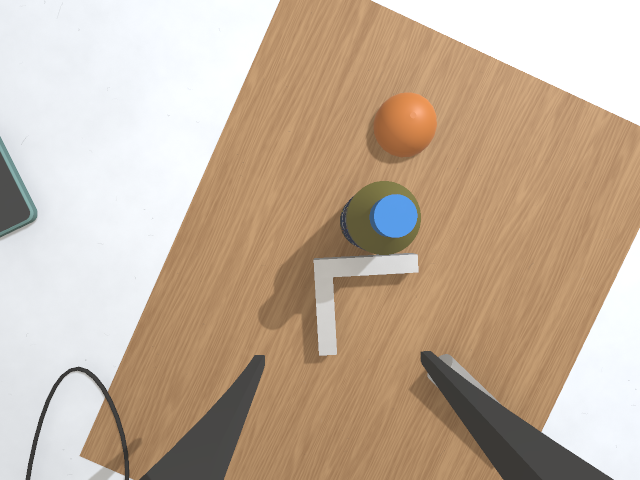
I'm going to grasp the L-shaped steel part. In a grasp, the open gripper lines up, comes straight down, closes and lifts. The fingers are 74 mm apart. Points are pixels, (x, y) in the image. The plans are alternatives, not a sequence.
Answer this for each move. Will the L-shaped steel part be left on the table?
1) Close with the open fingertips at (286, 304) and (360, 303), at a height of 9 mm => No
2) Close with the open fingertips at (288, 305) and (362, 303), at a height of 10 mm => No
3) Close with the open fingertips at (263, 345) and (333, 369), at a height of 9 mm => Yes
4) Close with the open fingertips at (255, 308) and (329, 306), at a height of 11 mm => Yes
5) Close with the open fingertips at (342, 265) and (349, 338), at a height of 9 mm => Yes
